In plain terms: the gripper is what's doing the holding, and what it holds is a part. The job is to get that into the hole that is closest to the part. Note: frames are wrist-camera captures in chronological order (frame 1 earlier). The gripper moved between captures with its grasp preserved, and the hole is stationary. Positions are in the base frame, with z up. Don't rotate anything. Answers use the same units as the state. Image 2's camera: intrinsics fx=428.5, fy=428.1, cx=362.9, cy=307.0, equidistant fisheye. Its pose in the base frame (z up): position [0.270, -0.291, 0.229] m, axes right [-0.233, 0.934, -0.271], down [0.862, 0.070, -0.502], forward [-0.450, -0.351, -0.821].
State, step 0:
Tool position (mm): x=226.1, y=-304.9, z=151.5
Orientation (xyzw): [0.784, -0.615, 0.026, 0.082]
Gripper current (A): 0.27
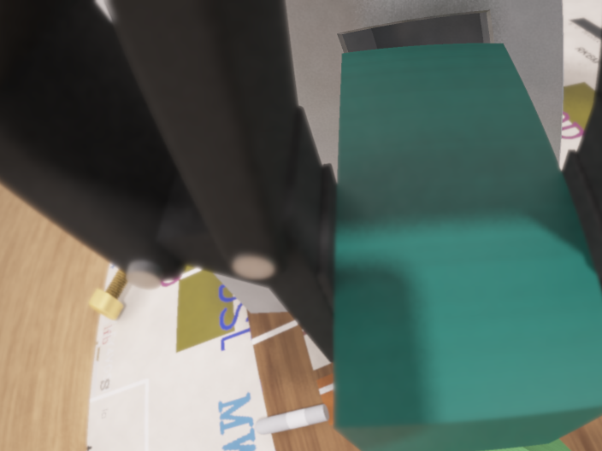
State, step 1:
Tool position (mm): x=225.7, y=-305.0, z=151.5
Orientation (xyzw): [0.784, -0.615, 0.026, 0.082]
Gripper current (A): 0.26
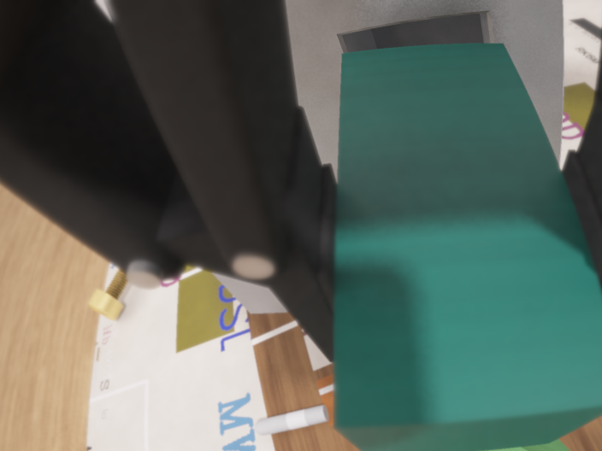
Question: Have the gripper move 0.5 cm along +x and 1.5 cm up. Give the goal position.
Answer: x=230.7, y=-305.0, z=166.5
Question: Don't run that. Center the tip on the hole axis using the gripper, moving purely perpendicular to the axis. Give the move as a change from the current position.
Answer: x=0.0, y=0.0, z=0.0
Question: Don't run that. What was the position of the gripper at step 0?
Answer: x=226.1, y=-304.9, z=151.5
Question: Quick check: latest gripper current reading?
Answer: 0.26 A
